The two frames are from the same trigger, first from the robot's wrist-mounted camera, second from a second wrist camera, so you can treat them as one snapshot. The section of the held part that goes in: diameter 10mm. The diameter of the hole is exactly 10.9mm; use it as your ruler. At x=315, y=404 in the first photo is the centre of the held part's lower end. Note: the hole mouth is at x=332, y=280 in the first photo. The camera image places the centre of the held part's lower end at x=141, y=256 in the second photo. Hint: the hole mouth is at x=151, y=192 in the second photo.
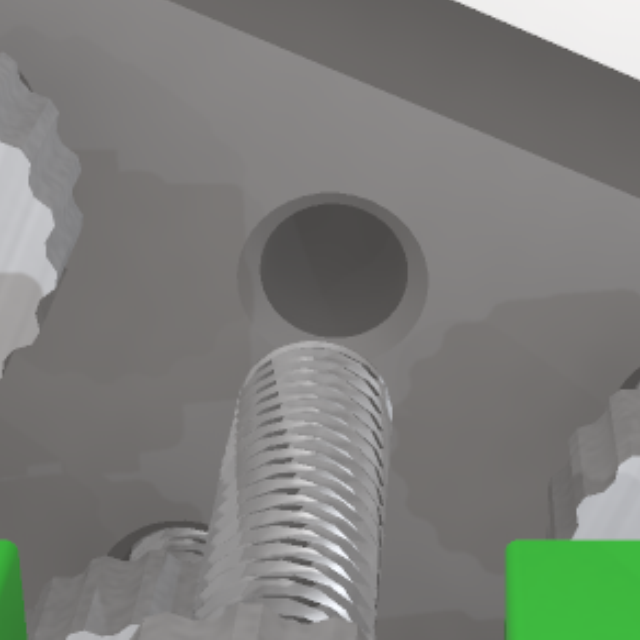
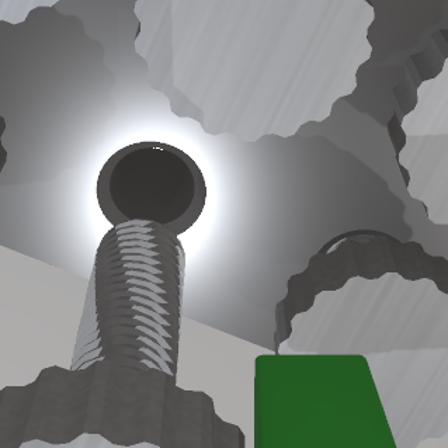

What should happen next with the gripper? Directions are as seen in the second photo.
It's lined up and straight, so push it straight in.
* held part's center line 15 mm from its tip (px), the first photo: x=295, y=538
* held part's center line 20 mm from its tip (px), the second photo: x=125, y=359
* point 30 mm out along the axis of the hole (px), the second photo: x=131, y=320
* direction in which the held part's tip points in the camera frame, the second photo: [0.01, -0.36, 0.93]
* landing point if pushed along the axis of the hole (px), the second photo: x=151, y=189
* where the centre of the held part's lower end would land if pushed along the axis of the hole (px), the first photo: x=332, y=284
